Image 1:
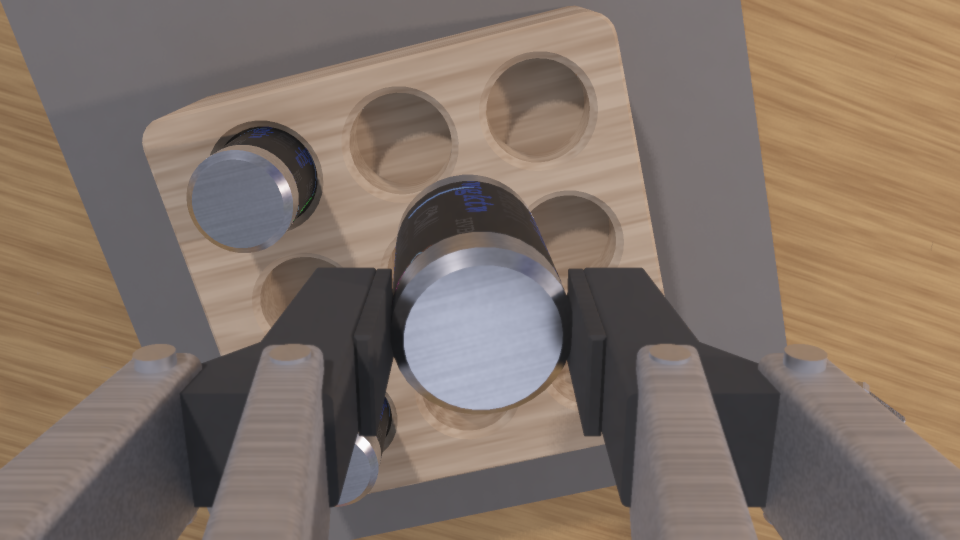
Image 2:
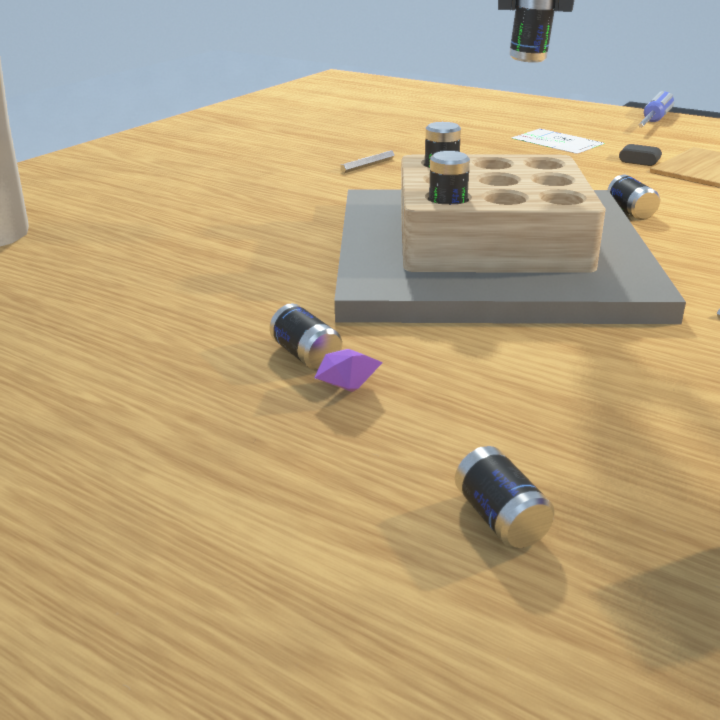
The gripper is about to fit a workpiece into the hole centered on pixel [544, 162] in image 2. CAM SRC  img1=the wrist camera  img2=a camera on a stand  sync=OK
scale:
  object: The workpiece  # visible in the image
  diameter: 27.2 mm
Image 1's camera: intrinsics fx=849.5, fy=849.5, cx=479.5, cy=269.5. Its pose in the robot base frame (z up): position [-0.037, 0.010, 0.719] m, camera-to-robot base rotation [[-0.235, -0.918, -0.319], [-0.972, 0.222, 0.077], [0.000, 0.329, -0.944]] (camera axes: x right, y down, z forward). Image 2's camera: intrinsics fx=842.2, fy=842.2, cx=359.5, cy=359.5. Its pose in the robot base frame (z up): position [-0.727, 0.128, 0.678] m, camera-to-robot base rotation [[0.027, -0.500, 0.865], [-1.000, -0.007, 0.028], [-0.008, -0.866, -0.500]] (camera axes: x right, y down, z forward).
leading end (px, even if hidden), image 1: (466, 239)
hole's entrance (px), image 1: (538, 112)
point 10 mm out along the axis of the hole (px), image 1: (540, 118)
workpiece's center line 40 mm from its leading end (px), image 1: (481, 325)
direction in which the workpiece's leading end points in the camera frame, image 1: [-0.07, -0.36, 0.93]
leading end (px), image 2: (527, 58)
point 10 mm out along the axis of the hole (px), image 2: (545, 150)
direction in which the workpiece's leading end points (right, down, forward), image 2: [-0.05, 0.84, 0.54]
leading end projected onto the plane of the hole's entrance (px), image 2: (518, 165)
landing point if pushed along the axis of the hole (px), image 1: (470, 156)

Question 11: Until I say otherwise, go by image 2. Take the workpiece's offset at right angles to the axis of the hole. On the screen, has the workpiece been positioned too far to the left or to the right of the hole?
It has been positioned too far to the left.

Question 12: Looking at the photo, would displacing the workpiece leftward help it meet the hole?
No

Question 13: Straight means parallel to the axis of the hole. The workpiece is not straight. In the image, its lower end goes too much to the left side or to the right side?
left

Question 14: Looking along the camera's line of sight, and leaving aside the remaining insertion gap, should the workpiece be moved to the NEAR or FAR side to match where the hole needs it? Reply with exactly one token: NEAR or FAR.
FAR

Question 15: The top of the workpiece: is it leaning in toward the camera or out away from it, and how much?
In toward the camera, 2 degrees

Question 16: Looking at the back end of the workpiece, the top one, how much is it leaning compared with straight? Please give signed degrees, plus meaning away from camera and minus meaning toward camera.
-2°

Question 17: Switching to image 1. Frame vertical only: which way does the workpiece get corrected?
Toward the top

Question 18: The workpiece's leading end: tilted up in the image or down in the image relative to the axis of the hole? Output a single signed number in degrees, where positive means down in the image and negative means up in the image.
-2

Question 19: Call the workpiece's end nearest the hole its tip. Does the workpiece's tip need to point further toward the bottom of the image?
Yes
